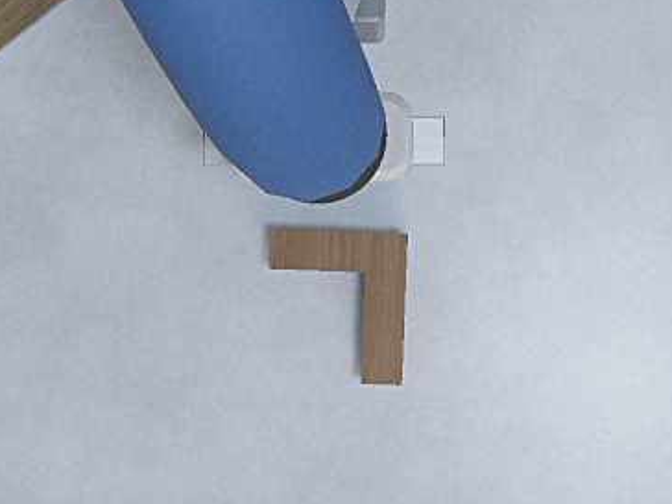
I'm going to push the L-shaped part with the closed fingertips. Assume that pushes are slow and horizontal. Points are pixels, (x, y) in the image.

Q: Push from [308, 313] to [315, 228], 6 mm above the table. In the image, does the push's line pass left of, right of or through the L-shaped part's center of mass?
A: Left of it

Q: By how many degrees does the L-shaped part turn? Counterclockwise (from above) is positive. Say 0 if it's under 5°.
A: -26
